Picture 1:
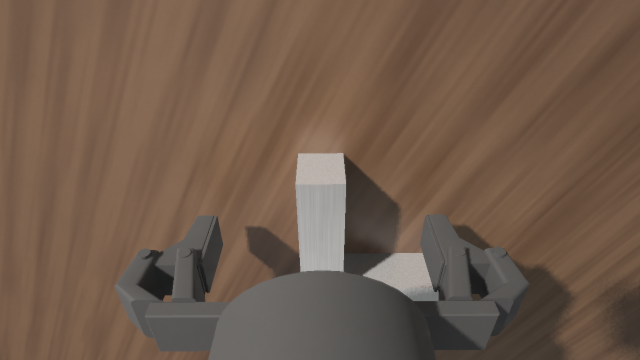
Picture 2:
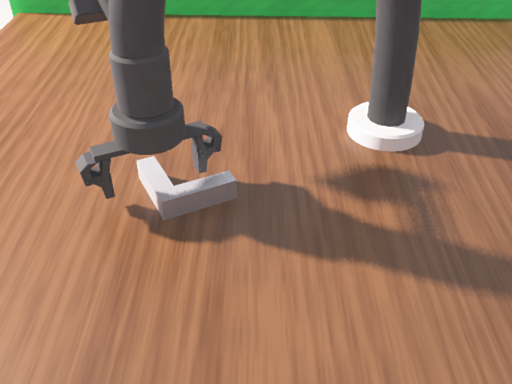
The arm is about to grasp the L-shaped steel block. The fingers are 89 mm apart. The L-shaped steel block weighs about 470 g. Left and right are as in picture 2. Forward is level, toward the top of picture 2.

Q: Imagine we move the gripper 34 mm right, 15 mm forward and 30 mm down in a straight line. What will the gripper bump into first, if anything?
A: The table
